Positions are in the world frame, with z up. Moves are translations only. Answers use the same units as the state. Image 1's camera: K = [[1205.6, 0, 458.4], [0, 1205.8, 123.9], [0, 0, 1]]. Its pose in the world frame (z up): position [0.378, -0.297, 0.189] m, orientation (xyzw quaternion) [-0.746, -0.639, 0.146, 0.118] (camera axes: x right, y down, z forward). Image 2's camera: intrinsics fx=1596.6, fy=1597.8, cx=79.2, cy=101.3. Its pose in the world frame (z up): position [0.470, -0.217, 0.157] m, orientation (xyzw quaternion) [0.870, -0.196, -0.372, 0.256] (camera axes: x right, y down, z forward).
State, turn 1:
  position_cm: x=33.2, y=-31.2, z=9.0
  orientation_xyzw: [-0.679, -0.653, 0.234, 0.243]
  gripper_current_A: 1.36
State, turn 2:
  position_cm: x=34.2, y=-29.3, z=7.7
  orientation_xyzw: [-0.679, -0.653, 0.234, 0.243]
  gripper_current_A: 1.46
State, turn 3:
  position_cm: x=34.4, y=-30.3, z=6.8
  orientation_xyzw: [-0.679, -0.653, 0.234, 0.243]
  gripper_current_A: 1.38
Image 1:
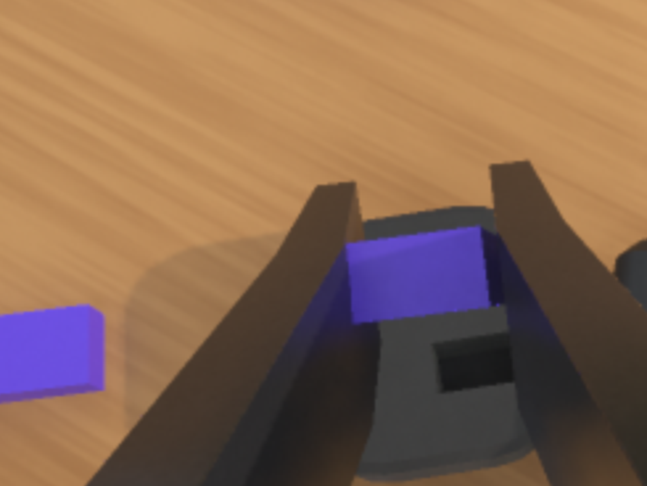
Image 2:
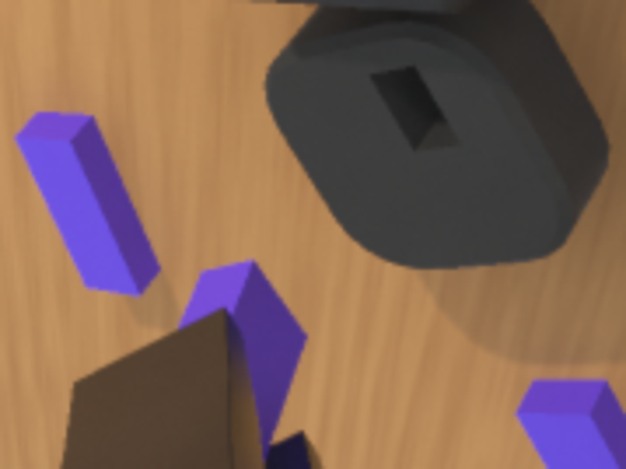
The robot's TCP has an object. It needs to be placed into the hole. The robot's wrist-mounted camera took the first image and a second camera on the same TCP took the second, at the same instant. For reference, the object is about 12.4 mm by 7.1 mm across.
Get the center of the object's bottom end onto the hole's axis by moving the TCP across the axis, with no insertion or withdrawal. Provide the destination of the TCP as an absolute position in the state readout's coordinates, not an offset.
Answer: x=34.7, y=-30.3, z=6.8
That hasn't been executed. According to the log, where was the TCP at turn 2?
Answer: x=34.2, y=-29.3, z=7.7
